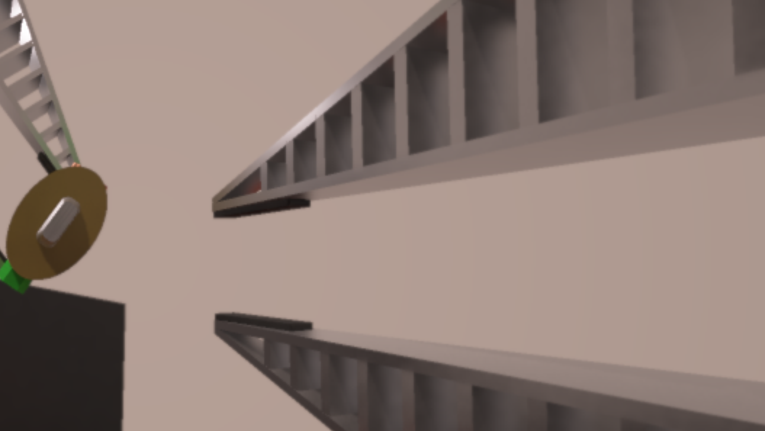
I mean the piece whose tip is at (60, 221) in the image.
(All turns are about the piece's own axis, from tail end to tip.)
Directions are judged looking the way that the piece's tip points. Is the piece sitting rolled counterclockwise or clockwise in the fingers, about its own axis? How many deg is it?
19 deg clockwise
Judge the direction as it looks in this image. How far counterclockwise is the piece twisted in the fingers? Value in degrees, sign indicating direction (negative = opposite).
19
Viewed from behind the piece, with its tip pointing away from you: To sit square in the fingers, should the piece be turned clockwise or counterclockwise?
Counterclockwise
